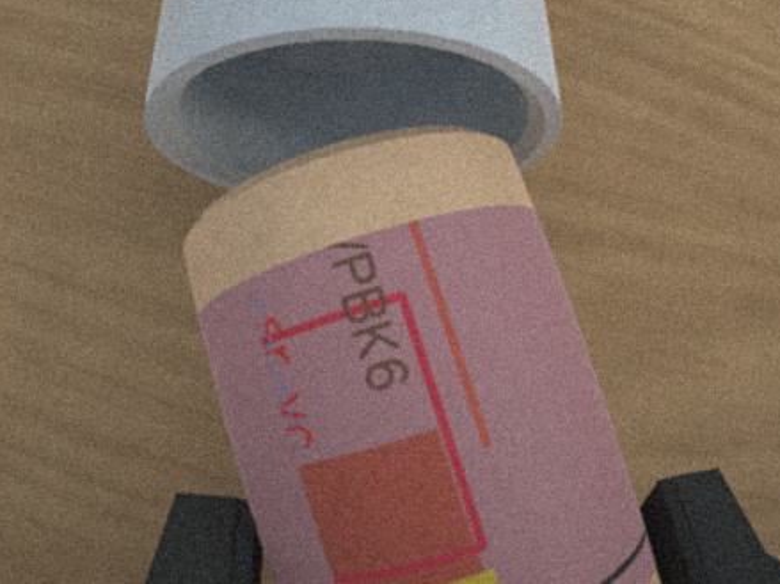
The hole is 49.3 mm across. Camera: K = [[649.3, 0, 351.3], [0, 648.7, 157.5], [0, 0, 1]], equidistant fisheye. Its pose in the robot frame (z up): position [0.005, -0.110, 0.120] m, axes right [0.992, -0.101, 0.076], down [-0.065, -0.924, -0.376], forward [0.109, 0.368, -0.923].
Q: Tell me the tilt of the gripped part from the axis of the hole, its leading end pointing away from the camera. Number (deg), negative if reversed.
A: 0

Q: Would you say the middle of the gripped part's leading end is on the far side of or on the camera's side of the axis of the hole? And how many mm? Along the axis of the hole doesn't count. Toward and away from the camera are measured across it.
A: far side, 5.2 mm

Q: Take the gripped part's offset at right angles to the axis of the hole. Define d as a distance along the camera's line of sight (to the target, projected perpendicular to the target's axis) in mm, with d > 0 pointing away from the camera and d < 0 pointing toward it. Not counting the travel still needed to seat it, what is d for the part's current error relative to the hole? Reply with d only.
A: 5.2

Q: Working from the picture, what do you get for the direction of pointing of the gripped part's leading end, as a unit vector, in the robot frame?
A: [-0.19, 0.98, -0.02]

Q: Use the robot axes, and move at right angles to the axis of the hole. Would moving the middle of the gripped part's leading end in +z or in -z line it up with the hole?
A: +z

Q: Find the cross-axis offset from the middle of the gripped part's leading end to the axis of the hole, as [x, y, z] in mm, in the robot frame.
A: [0.4, 0.0, 5.2]

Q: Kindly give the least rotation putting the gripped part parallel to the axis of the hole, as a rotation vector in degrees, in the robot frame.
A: [1, 0, -17]
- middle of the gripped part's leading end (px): (347, 201)
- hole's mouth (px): (352, 143)
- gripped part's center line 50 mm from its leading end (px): (455, 541)
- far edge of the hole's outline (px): (351, 199)
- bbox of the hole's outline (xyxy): [175, 49, 530, 199]
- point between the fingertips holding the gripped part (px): (462, 518)
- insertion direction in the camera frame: [0.01, -0.93, 0.38]
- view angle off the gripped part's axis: 73°
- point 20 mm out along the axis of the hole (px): (352, 285)
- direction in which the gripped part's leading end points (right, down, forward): [-0.29, -0.89, 0.36]
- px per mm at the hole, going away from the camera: 2.9
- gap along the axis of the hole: 6.9 mm
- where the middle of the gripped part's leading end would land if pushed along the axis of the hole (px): (347, 157)
